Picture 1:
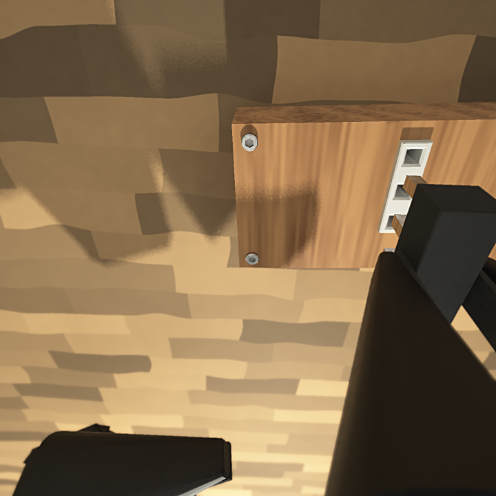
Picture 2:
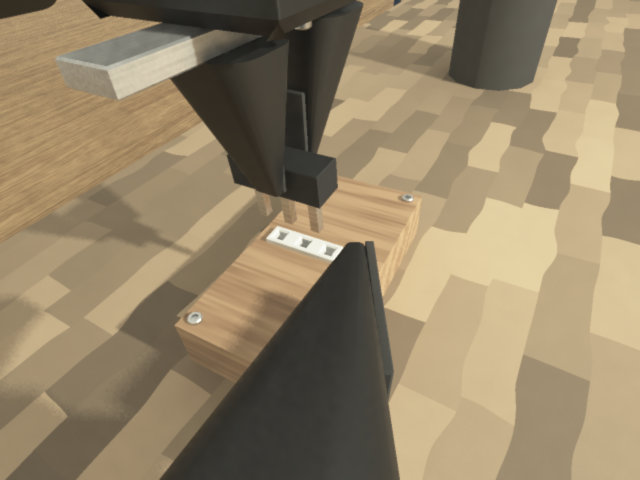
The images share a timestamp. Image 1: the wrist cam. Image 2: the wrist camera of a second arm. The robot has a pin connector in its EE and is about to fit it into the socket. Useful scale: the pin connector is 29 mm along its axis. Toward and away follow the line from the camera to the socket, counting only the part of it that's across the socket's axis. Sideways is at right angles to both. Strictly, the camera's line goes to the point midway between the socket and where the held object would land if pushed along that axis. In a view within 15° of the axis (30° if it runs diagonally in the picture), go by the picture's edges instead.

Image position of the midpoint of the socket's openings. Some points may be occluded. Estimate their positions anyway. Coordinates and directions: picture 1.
(403,191)

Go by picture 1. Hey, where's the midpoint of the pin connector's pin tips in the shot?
(398,219)

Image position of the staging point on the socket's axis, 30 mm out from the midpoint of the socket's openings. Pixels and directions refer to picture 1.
(445,241)

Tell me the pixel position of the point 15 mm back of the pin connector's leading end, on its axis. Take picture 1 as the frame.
(417,248)

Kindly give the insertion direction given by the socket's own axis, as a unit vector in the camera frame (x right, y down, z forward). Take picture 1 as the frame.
[0.04, -0.58, 0.81]

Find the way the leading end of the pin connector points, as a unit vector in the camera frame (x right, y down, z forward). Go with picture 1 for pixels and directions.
[0.07, -0.57, 0.82]

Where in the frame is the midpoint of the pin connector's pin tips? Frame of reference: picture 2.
(291,220)

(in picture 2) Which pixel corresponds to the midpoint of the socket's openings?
(303,241)

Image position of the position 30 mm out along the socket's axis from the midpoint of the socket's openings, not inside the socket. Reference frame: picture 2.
(297,184)

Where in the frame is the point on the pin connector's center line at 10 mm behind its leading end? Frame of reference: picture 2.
(287,200)

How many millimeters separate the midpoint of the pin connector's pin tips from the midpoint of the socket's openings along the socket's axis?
18.0 mm

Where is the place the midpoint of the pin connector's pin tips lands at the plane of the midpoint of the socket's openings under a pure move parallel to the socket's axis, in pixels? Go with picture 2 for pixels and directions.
(295,253)

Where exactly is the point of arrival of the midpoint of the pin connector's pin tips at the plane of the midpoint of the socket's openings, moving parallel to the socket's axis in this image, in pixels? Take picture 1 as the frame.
(380,192)

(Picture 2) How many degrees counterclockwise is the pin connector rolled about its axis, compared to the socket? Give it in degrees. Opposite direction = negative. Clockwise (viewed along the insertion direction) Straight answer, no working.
-2

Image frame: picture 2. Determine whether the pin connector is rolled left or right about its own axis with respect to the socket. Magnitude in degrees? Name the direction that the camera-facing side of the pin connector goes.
Left, 2°

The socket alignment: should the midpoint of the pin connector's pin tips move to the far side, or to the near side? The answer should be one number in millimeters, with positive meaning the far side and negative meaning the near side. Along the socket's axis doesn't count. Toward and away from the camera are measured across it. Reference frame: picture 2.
+6.6

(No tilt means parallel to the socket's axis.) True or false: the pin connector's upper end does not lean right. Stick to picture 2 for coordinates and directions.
true

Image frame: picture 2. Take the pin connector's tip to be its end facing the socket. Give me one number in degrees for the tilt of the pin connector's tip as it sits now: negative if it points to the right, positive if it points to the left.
-2°

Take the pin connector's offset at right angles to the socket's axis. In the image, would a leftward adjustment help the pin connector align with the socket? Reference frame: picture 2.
No

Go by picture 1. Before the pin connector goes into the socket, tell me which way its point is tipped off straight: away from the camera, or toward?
Away
